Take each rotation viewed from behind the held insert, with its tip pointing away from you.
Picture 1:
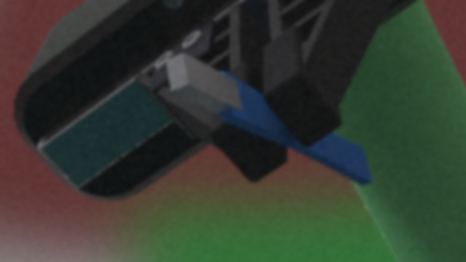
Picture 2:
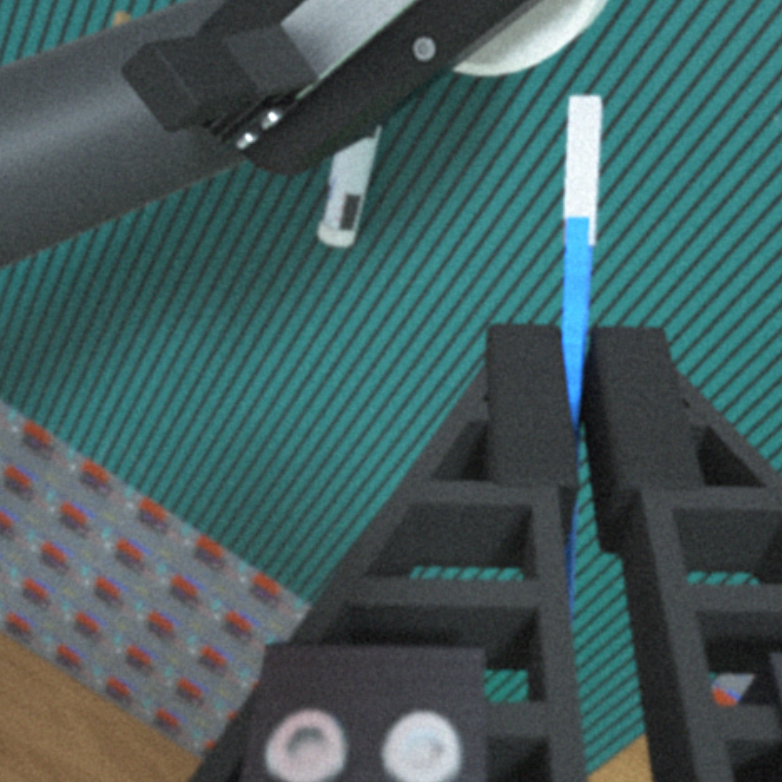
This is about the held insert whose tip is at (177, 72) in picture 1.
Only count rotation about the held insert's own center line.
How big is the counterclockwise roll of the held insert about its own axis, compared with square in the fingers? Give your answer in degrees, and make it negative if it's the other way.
13.4

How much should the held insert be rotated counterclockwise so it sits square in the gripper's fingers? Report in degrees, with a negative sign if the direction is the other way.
-13.4

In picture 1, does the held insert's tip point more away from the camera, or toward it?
Toward
